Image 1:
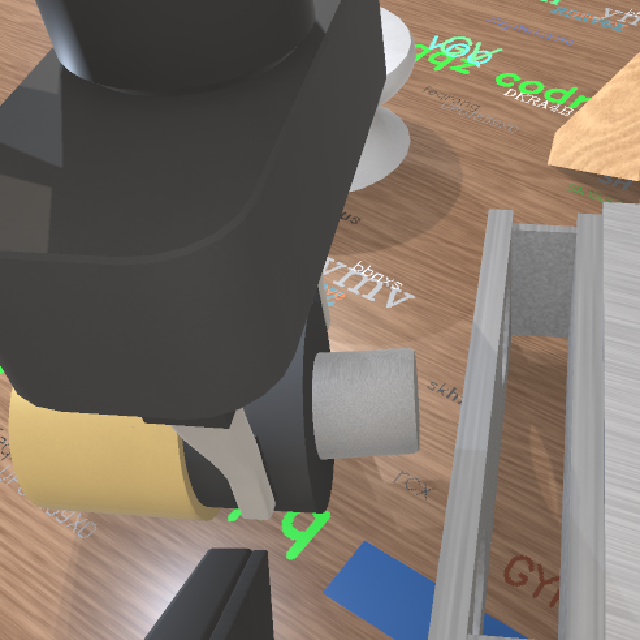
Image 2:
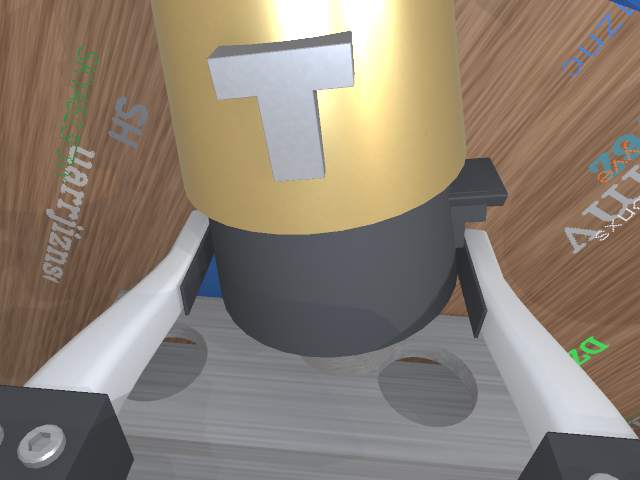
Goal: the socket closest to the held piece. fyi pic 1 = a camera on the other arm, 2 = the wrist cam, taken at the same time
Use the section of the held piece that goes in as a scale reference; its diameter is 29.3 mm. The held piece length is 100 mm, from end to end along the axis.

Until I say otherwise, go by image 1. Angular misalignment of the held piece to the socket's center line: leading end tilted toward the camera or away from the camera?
Away

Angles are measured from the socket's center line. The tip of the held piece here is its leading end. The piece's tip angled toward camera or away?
away

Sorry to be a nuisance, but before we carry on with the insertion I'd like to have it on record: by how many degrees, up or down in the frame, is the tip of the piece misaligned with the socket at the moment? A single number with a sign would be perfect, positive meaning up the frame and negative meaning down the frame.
+7°

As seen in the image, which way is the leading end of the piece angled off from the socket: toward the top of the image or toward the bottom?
top

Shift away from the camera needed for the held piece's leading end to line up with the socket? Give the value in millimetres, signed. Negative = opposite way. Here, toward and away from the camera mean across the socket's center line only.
15.5

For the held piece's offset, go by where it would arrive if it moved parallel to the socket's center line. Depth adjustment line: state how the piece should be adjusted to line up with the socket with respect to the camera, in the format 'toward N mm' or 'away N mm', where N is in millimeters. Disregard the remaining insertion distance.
away 15.5 mm

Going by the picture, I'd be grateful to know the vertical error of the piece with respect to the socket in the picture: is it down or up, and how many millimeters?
Down, 20.2 mm

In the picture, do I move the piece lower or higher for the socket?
Move it higher in the picture.

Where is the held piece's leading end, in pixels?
(416, 400)

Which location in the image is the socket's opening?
(481, 333)

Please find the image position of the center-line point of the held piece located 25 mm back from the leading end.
(326, 405)

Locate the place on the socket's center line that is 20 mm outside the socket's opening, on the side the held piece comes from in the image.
(414, 329)

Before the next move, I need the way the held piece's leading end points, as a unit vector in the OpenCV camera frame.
[1.00, -0.05, 0.05]

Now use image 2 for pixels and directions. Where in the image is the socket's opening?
(427, 381)

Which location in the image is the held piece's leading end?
(346, 335)

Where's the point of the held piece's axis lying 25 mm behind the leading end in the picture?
(337, 268)

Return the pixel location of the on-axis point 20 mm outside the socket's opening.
(440, 336)

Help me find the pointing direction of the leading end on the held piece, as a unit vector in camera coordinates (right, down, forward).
[0.12, 0.80, 0.59]

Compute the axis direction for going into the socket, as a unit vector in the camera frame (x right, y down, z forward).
[-0.04, 0.80, 0.60]

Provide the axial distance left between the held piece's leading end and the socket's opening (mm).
15.7

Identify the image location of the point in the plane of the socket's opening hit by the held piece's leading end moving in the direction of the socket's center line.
(342, 370)

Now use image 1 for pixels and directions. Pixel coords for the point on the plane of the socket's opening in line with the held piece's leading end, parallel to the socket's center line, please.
(472, 403)
